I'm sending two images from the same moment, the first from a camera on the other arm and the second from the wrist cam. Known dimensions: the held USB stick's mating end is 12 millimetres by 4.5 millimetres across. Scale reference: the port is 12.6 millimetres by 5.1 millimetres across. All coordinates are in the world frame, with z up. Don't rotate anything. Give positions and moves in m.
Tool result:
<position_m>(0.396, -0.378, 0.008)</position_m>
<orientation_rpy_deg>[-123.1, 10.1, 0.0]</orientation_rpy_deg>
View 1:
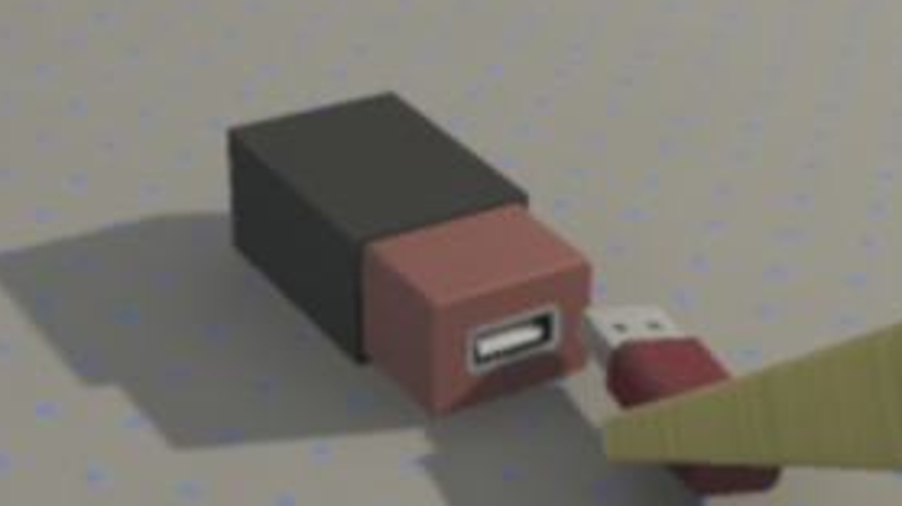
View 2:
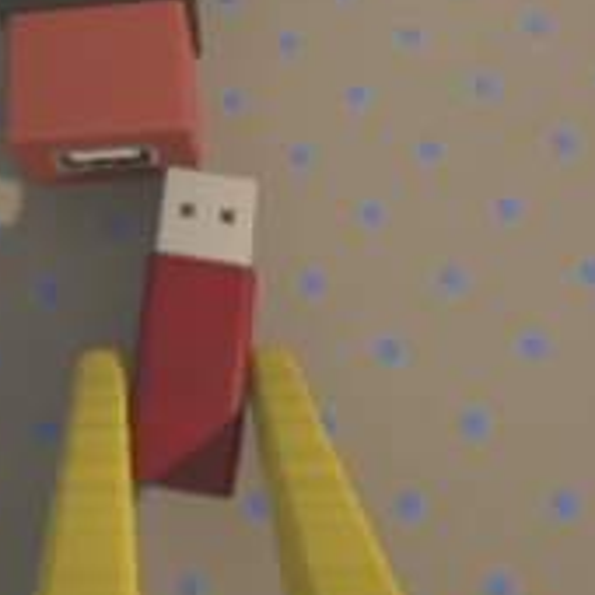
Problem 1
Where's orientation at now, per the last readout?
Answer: [-123.1, 10.1, 0.0]
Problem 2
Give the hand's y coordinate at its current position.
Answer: -0.378 m
